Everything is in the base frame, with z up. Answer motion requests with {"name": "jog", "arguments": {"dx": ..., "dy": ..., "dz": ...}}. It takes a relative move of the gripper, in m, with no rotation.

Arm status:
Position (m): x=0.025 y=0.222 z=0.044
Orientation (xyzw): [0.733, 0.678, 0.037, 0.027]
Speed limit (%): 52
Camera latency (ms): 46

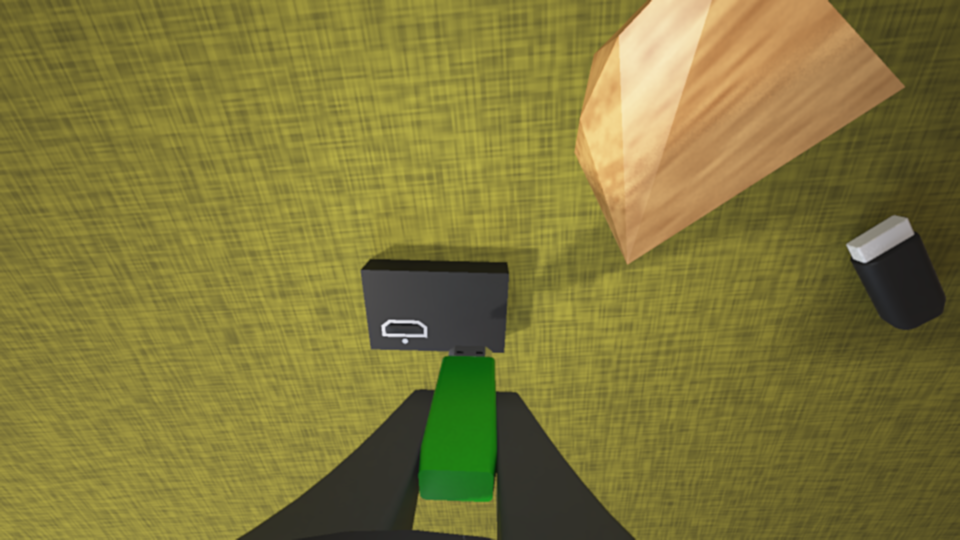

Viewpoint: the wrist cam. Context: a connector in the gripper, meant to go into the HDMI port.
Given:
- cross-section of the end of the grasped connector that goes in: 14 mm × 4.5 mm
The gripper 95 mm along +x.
{"name": "jog", "arguments": {"dx": 0.095, "dy": 0.000, "dz": 0.000}}

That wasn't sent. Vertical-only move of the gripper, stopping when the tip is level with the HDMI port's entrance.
{"name": "jog", "arguments": {"dx": 0.000, "dy": 0.000, "dz": -0.013}}
